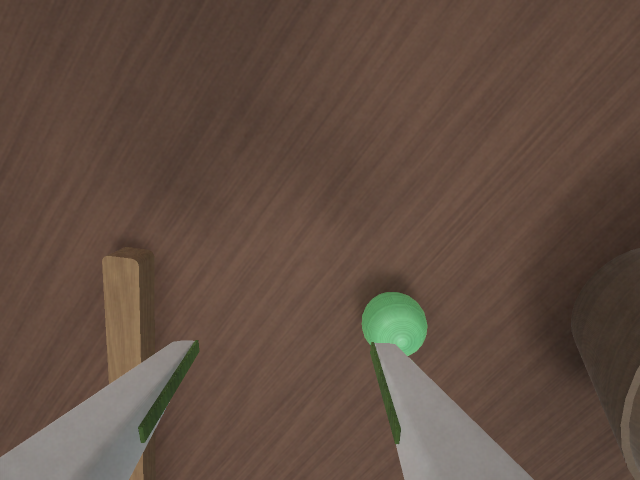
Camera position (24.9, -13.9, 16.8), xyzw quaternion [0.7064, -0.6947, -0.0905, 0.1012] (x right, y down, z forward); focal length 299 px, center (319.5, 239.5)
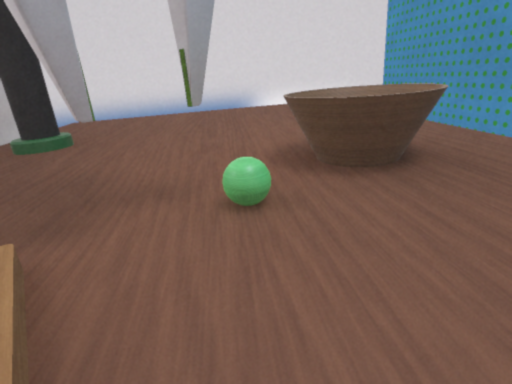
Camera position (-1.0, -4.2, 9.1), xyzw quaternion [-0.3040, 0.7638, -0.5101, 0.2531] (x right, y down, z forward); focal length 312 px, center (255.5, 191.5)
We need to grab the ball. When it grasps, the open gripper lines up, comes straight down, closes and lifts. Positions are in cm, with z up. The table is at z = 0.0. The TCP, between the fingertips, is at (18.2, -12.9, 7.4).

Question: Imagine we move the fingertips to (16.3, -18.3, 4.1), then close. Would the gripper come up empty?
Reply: Yes
